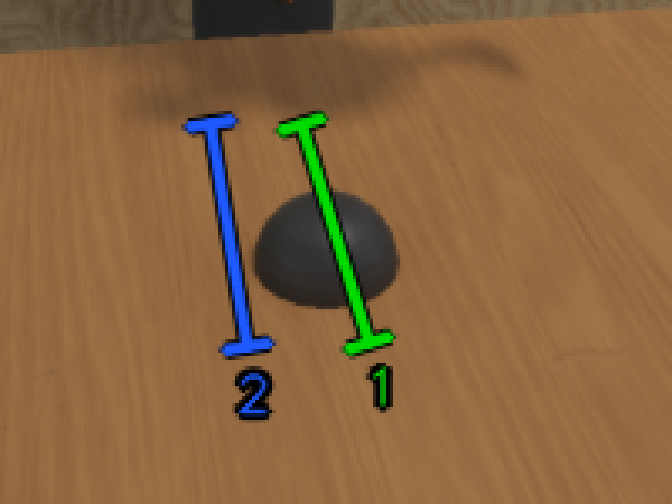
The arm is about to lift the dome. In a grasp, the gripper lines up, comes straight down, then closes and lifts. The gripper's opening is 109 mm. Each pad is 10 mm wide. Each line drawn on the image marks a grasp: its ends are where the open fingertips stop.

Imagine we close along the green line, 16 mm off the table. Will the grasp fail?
Yes.
